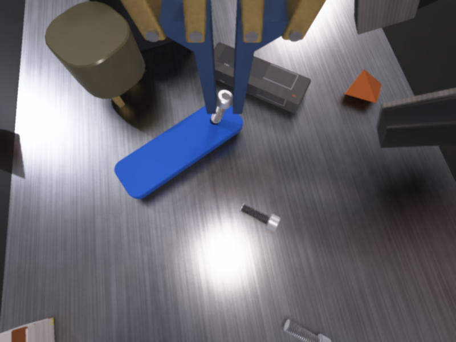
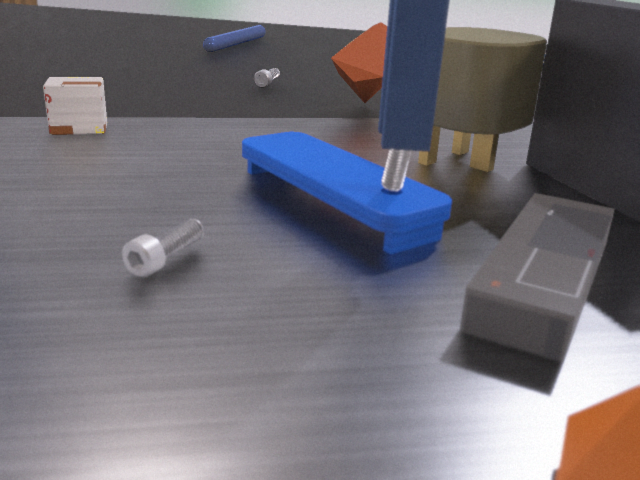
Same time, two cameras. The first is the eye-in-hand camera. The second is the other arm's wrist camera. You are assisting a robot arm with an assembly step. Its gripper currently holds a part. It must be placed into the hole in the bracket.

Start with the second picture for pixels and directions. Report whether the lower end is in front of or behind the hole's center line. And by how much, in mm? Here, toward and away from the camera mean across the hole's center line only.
in front, 0.7 mm
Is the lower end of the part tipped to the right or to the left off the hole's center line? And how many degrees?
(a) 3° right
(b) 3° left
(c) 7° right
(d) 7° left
d
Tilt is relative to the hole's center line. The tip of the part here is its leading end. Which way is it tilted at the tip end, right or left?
left
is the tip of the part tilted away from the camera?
yes
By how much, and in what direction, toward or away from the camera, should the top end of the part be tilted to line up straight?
15° away from the camera
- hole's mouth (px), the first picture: [214, 120]
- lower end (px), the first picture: [215, 119]
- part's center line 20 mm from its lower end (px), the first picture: [224, 99]
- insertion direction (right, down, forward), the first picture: [0.00, 0.32, 0.95]
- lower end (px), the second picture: [391, 185]
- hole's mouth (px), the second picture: [391, 191]
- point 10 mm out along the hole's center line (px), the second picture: [395, 157]
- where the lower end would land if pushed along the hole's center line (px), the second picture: [391, 191]
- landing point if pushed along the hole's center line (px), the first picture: [215, 120]
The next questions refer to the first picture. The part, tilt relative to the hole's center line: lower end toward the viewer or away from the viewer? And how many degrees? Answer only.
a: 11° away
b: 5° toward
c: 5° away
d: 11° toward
b
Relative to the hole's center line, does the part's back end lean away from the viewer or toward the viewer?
away
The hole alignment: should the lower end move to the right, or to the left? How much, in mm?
left, 0.6 mm
